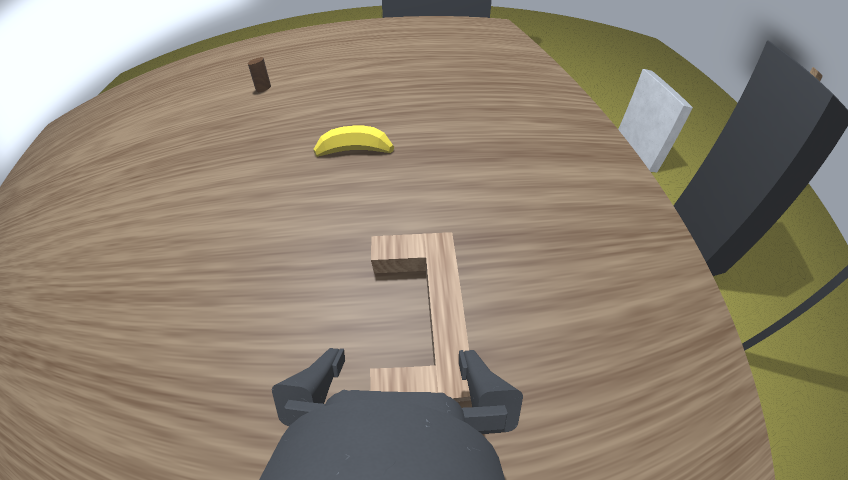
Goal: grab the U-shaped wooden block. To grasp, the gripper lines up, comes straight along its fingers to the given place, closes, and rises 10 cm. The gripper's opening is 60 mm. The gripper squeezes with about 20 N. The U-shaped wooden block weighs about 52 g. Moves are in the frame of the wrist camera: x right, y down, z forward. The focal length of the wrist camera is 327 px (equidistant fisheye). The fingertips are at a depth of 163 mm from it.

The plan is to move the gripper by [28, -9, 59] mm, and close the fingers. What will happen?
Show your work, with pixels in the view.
Open fingertips: [403, 314] and [489, 313]
Their height above the table: 11 mm
Way in: clear.
The fingers overlap it by 16 mm from their tips.
Width at the pads: 22 mm
Once gripped, the pads press on it head-on.
Weight: about 52 g
Center of mass: [428, 313]
The pads can hold that.
Answer: It's held firmly, and lifts cleanly.

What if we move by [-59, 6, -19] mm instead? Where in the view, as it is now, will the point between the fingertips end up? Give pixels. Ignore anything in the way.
[283, 373]
